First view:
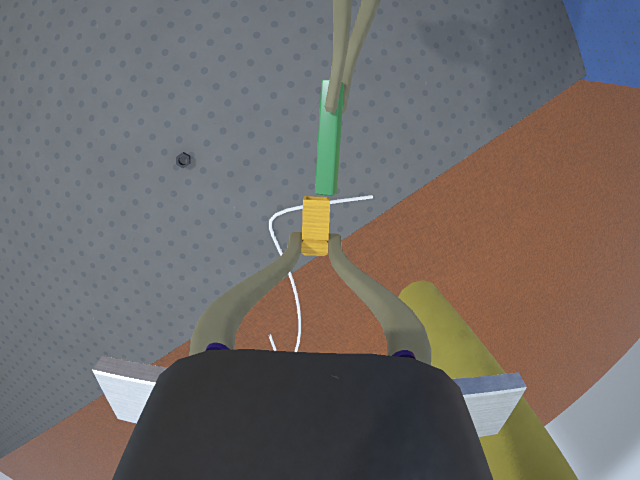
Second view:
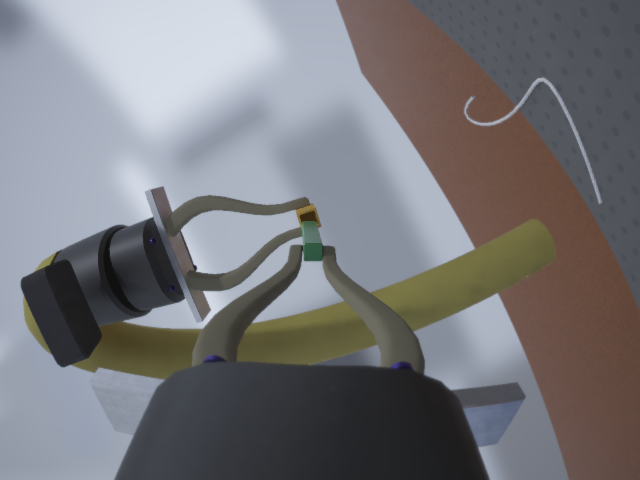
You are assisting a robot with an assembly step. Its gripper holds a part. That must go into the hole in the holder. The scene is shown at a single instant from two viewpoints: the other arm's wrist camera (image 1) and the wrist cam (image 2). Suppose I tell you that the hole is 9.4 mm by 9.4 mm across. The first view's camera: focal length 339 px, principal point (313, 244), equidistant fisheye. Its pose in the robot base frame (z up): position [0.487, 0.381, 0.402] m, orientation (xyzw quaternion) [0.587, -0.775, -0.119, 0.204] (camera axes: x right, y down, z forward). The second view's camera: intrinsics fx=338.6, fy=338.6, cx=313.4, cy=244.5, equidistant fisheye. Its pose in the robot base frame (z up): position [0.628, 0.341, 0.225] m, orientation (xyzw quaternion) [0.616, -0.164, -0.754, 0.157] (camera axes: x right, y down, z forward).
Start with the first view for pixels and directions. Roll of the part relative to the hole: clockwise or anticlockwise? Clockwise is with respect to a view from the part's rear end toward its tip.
clockwise

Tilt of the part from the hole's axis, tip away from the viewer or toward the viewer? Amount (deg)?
away, 2°

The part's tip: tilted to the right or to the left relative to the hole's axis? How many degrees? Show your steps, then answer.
Tip at (325, 193)
30 mm back along its center line: (330, 126)
If it were straight, that would be at (328, 126)
The difference has a component of 1.5 px to the right
At about 2.3 px/mm, that's 1.5 / 2.3 = 0.7 mm
Its rear end leans asin(0.7 / 30) = 1° that way, so its tip points to the left
Answer: left, 1°

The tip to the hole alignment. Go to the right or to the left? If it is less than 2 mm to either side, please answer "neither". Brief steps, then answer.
Tip at (325, 193), hole at (316, 198)
Gap along the axis ≈ 2.4 mm
Pushed straight in, it lands at (325, 199)
Its miss has a component of 9.0 px to the right
Scale that way ≈ 2.22 px/mm
Offset = 9.0 / 2.22 = 4.1 mm
Answer: left

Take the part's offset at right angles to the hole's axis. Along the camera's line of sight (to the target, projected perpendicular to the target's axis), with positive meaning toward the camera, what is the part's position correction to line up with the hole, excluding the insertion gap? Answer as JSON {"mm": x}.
{"mm": -1.2}

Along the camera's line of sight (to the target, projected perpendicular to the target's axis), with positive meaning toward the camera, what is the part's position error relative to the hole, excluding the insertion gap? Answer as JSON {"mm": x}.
{"mm": 1.2}

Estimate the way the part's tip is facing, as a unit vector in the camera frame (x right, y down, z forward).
[-0.06, 0.95, 0.32]

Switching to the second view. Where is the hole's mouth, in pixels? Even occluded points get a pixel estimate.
(309, 220)

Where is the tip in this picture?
(309, 228)

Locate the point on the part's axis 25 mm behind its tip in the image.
(310, 238)

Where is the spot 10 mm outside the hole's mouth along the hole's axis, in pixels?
(310, 223)

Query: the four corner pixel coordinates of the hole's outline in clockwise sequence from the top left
(298, 215), (314, 210), (319, 225), (303, 230)

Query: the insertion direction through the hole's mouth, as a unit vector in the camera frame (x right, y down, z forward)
[-0.08, -0.23, 0.97]

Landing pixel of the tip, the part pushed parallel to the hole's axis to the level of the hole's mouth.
(309, 227)
